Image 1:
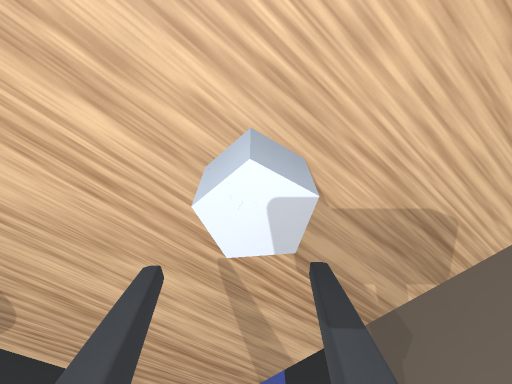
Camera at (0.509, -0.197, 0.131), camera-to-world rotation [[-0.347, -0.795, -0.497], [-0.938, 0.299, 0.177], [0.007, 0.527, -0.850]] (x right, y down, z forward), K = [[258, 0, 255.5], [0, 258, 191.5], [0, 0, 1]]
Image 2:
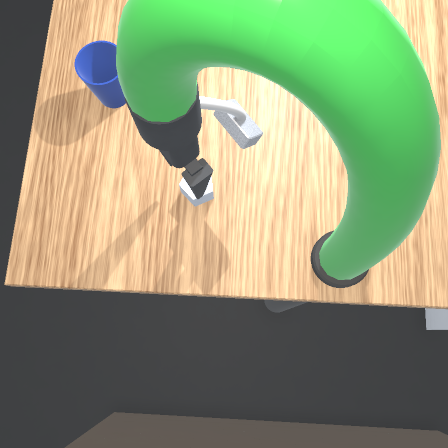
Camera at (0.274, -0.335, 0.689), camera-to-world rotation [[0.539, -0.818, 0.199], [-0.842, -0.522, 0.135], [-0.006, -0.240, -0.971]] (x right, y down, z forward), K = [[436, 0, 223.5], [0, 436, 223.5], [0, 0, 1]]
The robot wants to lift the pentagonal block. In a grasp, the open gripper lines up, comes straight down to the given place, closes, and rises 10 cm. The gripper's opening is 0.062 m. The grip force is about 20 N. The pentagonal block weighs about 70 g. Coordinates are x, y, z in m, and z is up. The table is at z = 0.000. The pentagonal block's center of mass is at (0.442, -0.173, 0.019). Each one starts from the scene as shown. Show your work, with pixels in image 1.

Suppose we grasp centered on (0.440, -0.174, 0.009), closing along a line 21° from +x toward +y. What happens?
Open fingertips: (217, 146) and (292, 220)
Their height above the table: 0.009 m
Way in: clear.
The fingers overlap it by 0.030 m from their tips.
Width at the pads: 0.052 m
Once gripped, the pads press on it head-on.
Weight: about 70 g
Center of mass: (256, 194), 0.004 m horizontally from the middle of where it's gripped
The pads can hold that.
Answer: It's held firmly, and lifts cleanly.

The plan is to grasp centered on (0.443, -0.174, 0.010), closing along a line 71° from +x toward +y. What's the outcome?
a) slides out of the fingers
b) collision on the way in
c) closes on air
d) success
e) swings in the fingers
Open fingertips: (199, 185) and (313, 182)
Their height above the table: 0.010 m
Way in: clear.
The fingers overlap it by 0.029 m from their tips.
Width at the pads: 0.053 m
Once gripped, the pads press on it about 10° from head-on.
Weight: about 70 g
Center of mass: (256, 194), 0.001 m horizontally from the middle of where it's gripped
The pads can hold that.
Answer: d

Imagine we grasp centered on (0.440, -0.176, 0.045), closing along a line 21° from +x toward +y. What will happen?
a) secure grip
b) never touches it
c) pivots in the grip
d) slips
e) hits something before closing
Open fingertips: (211, 182) and (305, 266)
Their height above the table: 0.045 m
Way in: clear.
Between the pads: nothing. They close 0.006 m short of it.
Answer: b

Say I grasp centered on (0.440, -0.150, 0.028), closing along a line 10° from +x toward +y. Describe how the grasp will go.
Open fingertips: (174, 173) and (246, 258)
Their height above the table: 0.028 m
Way in: clear.
The fingers overlap it by 0.010 m from their tips.
Width at the pads: 0.037 m
Once gripped, the pads press on it about 20° from head-on.
Weight: about 70 g
Center of mass: (256, 194), 0.022 m horizontally from the middle of where it's gripped
The pads can hold that.
Answer: It's held firmly, and lifts cleanly.

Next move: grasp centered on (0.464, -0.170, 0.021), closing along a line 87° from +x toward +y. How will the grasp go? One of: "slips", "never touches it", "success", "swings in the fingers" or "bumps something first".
Open fingertips: (173, 178) and (298, 142)
Their height above the table: 0.021 m
Way in: clear.
The fingers overlap it by 0.018 m from their tips.
They meet a corner or a slope.
That's too steep for friction to hold.
Answer: slips
